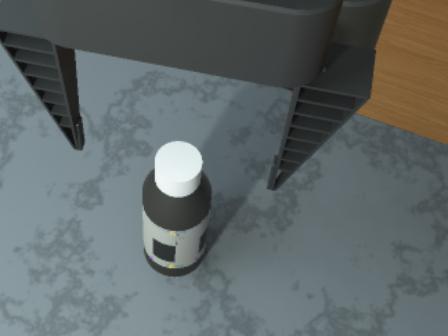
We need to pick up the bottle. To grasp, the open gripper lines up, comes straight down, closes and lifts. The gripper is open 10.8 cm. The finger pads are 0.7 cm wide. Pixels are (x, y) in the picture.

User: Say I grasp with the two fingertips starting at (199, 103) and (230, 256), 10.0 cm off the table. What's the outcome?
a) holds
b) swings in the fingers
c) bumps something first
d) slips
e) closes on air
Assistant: e
